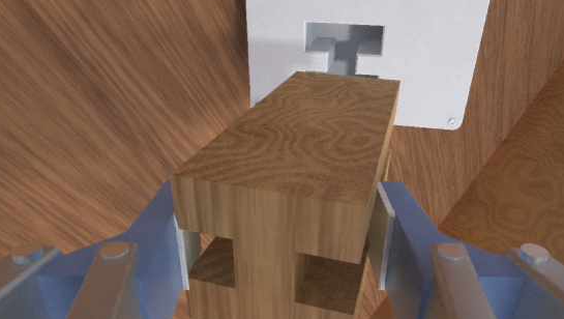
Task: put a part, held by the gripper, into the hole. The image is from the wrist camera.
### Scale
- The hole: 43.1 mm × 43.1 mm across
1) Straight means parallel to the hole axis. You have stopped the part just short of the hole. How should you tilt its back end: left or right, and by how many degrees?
Right, 5°

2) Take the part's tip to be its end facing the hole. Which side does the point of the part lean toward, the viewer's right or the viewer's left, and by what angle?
The viewer's right, 5°

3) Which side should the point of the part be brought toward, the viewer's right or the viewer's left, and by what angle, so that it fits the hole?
The viewer's left, 5°

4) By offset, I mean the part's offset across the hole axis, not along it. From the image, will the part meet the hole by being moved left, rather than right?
Yes

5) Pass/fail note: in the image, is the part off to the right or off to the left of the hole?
Off to the right

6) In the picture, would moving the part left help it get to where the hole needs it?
Yes
